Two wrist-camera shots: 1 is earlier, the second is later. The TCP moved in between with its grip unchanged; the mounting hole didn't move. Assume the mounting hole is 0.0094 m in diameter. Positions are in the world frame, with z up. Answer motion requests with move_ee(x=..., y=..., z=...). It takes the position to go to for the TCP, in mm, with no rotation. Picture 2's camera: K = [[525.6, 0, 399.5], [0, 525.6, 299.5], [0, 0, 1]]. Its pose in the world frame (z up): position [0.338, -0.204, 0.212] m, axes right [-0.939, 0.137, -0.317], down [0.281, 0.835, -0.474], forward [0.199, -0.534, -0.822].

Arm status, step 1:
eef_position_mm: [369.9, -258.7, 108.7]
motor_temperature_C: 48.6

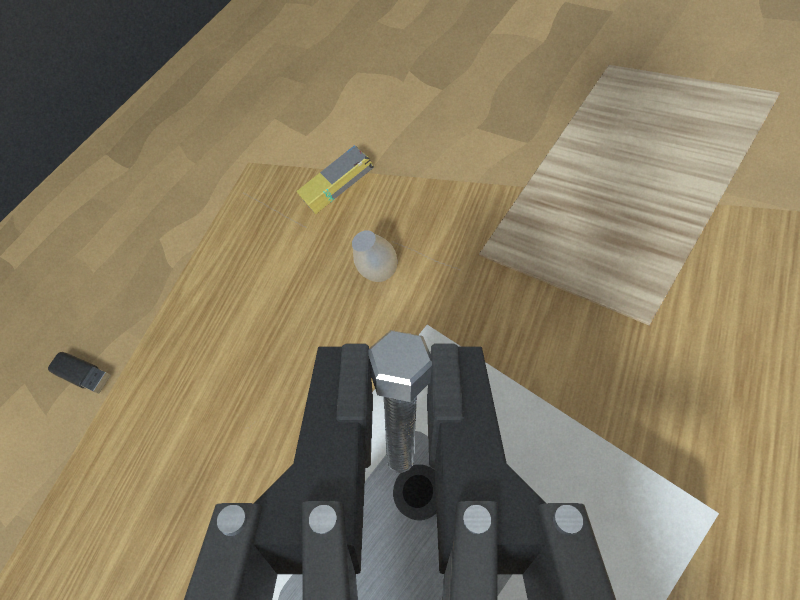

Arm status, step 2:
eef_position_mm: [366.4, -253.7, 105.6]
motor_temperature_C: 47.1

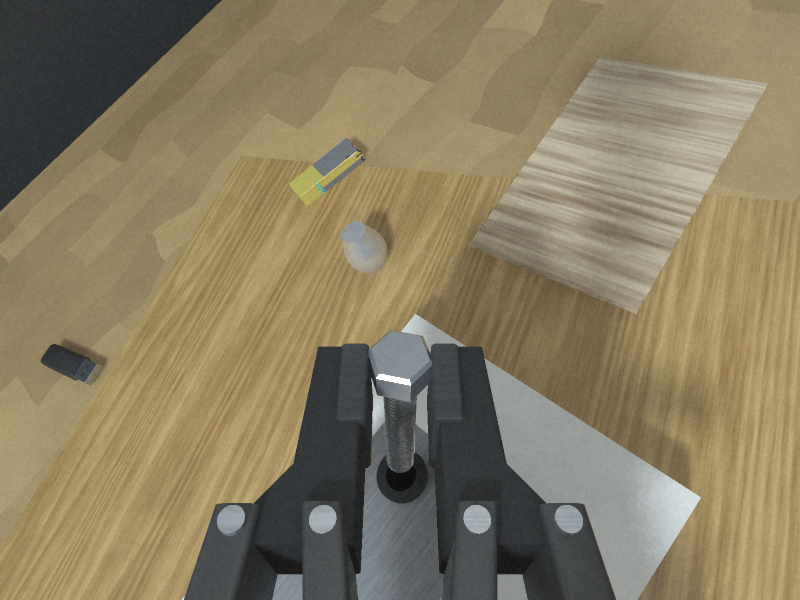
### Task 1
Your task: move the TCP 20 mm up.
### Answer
move_ee(x=366.4, y=-253.7, z=125.6)
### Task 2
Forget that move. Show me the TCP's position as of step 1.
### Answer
[369.9, -258.7, 108.7]
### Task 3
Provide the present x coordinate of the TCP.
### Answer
366.4 mm
